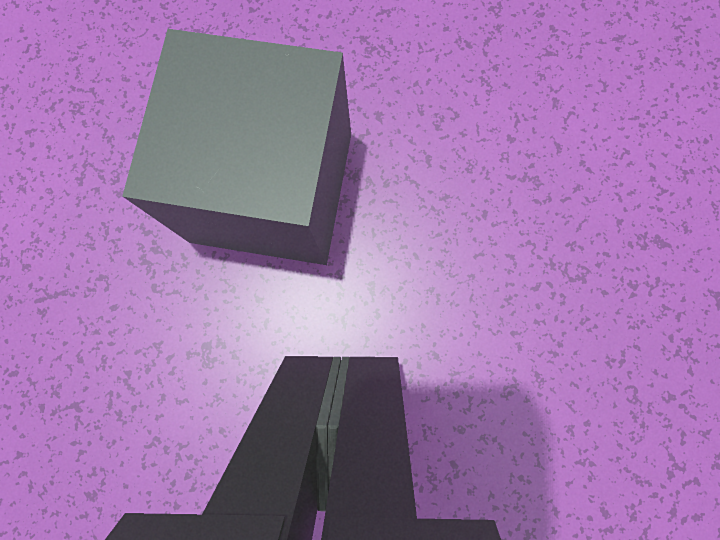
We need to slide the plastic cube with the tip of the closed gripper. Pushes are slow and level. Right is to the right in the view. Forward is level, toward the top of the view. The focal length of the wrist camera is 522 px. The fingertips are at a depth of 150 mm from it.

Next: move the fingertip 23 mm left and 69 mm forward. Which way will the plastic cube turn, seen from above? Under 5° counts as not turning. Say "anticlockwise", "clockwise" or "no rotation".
anticlockwise

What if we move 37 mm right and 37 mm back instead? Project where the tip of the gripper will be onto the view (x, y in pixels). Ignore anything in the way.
(478, 527)

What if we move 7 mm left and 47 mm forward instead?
(318, 228)

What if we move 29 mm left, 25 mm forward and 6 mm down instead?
(248, 305)

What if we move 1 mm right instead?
(346, 388)
